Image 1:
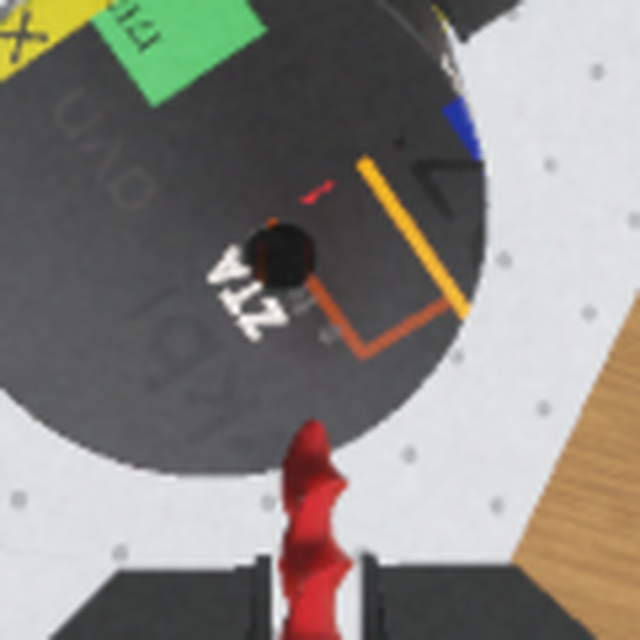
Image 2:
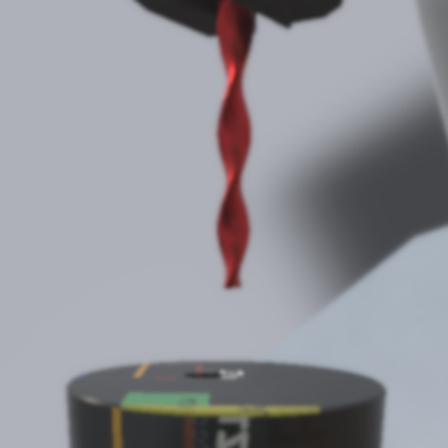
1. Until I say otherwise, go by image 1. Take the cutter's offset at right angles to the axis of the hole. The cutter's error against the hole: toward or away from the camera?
Away

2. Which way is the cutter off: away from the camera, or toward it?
away

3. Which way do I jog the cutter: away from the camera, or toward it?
toward

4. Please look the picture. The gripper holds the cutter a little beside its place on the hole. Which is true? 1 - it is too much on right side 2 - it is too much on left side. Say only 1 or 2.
1

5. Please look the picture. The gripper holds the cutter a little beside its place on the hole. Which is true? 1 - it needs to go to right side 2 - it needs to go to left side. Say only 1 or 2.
2

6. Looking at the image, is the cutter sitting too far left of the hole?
No
